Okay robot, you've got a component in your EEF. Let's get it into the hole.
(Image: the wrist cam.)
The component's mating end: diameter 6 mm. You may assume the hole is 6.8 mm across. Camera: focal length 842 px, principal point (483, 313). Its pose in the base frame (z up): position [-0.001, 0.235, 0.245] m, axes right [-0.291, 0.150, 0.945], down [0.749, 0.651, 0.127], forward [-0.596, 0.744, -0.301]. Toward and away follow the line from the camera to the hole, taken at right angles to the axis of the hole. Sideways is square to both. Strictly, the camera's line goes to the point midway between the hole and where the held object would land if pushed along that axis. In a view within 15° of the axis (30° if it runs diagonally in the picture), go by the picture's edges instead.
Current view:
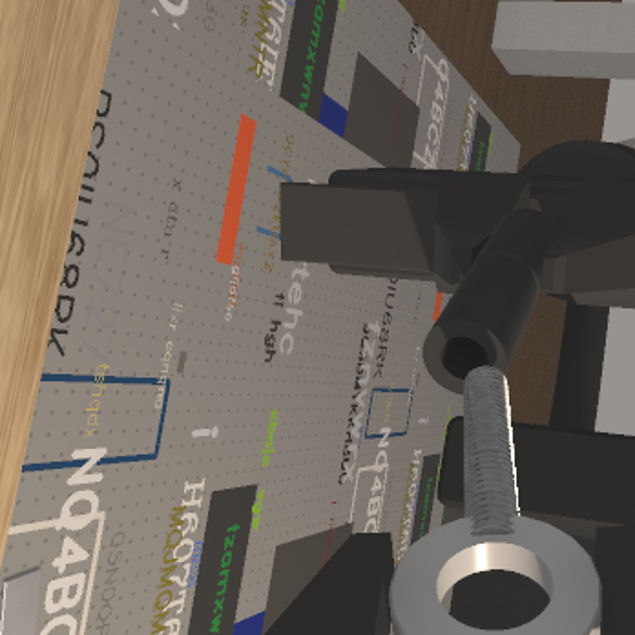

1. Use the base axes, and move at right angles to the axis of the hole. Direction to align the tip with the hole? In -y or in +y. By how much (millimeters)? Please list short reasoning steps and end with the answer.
Move right ≈ -4.1 mm, along [0.08, 0.41, 0.91]
Move away from the camera ≈ -0.2 mm, along [0.39, 0.82, -0.41]
y: -4.1 × 0.41 + -0.2 × 0.82 = -1.8 mm
Answer: -y, 1.8 mm
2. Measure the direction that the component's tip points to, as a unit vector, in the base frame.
[-0.87, 0.35, -0.35]
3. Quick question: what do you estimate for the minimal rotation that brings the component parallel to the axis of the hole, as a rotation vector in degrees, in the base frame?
[6, 14, -1]
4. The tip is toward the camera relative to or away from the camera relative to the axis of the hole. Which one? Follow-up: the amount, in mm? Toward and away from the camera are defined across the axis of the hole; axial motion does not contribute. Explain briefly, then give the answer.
Tip at (485, 383), hole at (464, 358)
Gap along the axis ≈ 2.8 mm
Pushed straight in, it lands at (490, 373)
Its miss has a component of 1.5 px away from the camera
Scale that way ≈ 6.09 px/mm
Offset = 1.5 / 6.09 = 0.2 mm
Answer: Away, 0.2 mm
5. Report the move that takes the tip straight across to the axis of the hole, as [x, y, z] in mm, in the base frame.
[-0.4, -1.9, -3.7]
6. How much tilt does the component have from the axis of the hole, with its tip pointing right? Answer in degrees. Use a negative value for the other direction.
-14
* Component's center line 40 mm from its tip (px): (496, 616)
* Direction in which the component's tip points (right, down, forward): [-0.02, -0.46, 0.89]
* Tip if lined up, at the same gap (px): (458, 368)
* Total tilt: 15°
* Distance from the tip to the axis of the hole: 4.1 mm
